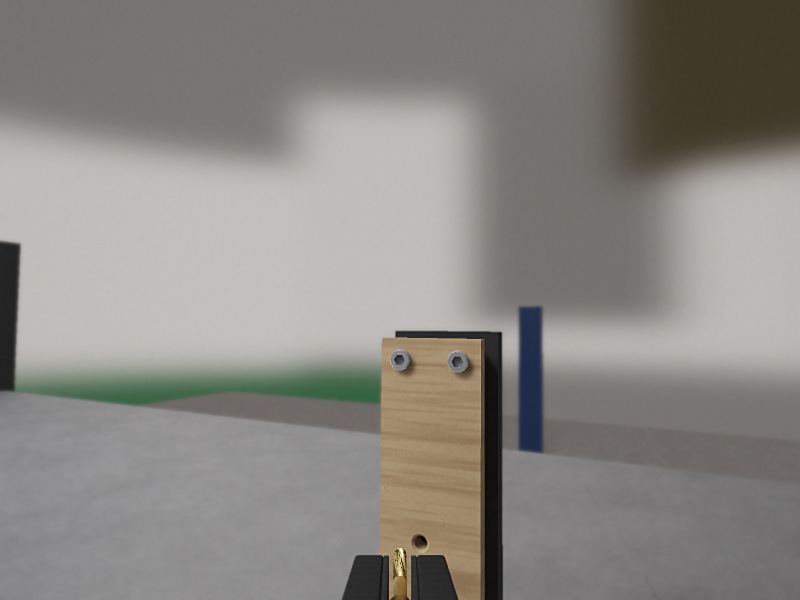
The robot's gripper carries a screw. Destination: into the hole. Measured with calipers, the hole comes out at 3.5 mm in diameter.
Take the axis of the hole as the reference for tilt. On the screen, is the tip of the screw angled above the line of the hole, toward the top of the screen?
Yes
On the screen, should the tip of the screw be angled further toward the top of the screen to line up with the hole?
No
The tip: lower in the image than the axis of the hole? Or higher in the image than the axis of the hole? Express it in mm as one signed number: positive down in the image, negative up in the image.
-1
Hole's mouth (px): (420, 543)
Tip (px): (400, 553)
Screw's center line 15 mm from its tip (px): (400, 589)
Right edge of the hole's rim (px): (426, 544)
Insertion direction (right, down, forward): [0.33, 0.05, 0.94]
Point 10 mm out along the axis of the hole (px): (407, 560)
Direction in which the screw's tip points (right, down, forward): [0.00, 0.00, 1.00]
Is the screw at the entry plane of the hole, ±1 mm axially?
No
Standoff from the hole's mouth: 9 mm
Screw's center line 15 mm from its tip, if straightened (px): (375, 583)
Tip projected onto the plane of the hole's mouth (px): (411, 539)
